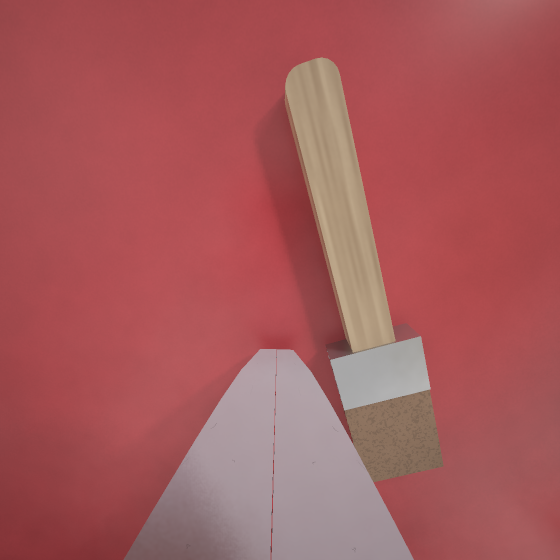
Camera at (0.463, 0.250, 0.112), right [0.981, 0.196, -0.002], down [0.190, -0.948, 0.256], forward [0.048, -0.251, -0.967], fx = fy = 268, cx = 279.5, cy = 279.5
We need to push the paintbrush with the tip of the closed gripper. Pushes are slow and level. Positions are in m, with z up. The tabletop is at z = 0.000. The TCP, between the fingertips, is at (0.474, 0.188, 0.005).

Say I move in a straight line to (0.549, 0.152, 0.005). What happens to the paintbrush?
It slides, and turns counterclockwise by about 20° (seen from above).
